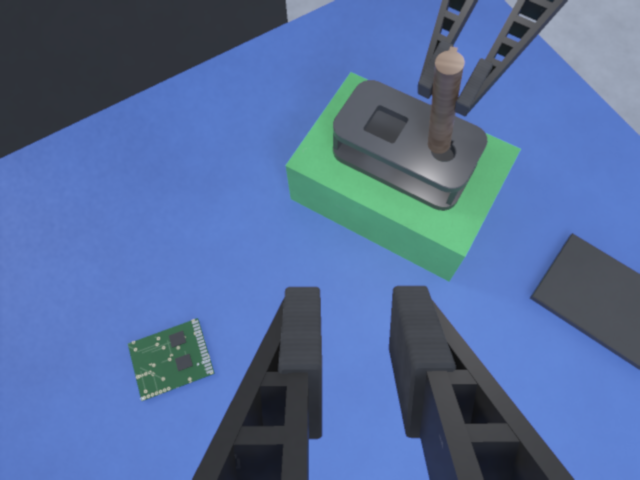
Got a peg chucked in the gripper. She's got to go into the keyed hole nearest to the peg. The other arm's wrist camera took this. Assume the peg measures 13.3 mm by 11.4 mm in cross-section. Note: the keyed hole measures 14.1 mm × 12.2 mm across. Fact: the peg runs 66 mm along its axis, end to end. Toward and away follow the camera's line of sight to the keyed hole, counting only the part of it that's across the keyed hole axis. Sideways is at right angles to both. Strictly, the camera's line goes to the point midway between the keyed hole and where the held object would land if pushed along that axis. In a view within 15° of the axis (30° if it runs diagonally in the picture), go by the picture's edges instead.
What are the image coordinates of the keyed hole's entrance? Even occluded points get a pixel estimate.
(443, 150)
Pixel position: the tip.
(438, 143)
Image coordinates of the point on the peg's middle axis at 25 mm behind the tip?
(442, 117)
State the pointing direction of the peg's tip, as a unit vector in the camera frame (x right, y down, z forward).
[0.14, 0.32, 0.94]
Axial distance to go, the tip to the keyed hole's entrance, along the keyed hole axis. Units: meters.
0.001 m
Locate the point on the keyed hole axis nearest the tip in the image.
(444, 149)
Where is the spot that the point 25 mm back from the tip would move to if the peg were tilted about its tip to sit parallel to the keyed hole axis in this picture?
(448, 114)
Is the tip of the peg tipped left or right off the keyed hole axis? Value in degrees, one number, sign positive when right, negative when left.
5
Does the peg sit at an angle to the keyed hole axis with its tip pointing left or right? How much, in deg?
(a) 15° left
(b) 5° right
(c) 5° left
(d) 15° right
b
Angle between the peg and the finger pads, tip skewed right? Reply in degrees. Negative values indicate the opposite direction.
6
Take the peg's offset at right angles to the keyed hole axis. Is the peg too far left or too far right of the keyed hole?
left
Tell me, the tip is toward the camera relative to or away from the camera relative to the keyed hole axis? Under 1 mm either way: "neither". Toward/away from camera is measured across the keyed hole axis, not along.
Away
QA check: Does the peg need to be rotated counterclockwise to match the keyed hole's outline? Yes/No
No
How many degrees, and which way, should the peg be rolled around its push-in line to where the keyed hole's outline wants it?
13° clockwise.
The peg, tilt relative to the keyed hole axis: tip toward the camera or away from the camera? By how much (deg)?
6° away
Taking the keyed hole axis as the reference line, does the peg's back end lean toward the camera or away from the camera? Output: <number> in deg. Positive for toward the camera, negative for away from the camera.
6
